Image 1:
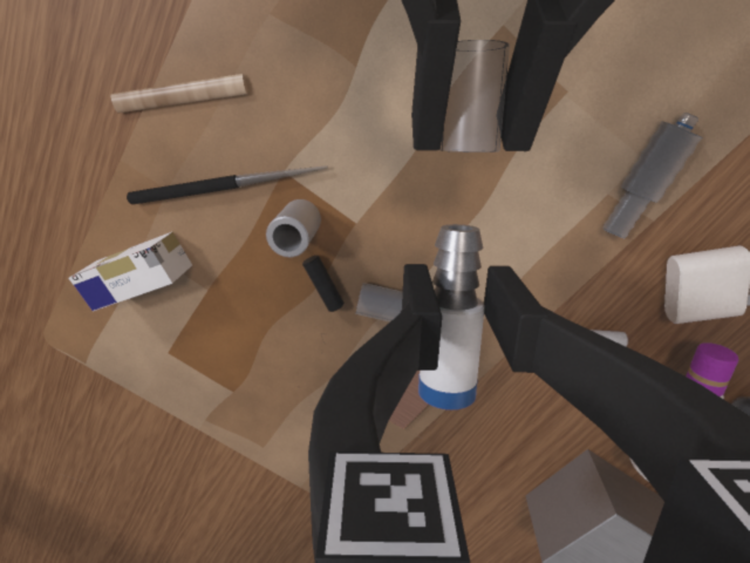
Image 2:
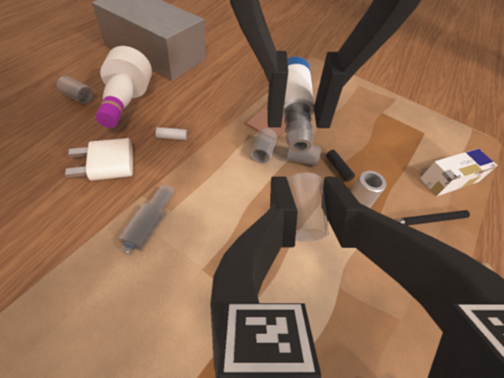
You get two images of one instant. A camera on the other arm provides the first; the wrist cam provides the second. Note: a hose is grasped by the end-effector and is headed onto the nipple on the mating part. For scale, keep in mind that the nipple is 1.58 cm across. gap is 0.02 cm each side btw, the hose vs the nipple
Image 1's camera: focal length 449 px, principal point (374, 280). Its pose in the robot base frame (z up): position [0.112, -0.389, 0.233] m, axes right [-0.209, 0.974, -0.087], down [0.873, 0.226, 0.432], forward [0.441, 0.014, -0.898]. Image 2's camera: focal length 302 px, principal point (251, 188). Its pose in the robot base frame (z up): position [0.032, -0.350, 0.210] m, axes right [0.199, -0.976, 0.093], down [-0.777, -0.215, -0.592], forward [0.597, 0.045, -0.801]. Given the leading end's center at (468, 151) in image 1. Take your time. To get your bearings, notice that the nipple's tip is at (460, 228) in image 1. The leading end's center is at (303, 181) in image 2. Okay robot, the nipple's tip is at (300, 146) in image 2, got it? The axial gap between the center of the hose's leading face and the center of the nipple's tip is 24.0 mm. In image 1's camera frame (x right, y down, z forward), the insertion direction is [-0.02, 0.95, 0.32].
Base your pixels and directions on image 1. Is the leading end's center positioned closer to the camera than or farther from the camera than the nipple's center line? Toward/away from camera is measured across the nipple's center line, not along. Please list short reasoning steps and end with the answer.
Image 1: leading end at (468, 151), nipple at (460, 228)
Image 2: leading end at (303, 181), nipple at (300, 146)
Let g be the gap along the axis, d the offset away from image 1's camera, and s the offset to the right in image 1
s ≈ 0.6 mm
In image 1 it looks 23.1 mm out along the axis: 0.98 g + 0.2 d = 23.1
In image 2 it looks 18.0 mm out along the axis: 0.8 g + 0.55 d - 0.23 s = 18.0
Solving: g = 24.0 mm, d = -1.9 mm
=> Closer
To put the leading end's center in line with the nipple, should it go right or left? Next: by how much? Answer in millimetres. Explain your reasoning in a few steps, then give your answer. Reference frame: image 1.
Leading end at (468, 151), nipple at (460, 228)
Gap along the axis ≈ 24.0 mm
Pushed straight on, it lands at (461, 229)
Its miss has a component of 1.8 px right
Scale that way ≈ 3.17 px/mm
Offset = 1.8 / 3.17 = 0.6 mm
=> 0.6 mm left
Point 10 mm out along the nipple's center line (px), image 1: (462, 196)
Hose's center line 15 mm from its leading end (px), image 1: (472, 97)
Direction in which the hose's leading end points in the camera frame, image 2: [0.00, -0.87, 0.49]
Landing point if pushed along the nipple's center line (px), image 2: (300, 143)
